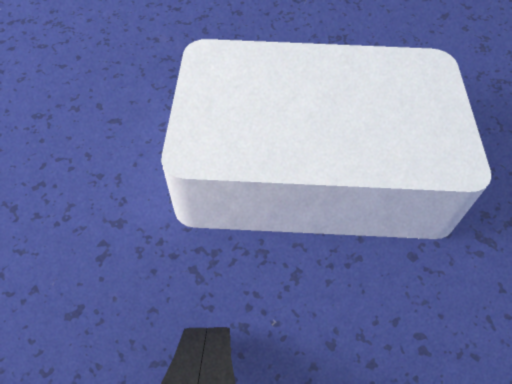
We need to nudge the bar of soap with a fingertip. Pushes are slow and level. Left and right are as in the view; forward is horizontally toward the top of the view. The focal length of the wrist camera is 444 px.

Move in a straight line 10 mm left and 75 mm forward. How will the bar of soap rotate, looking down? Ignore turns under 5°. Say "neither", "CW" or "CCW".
CW
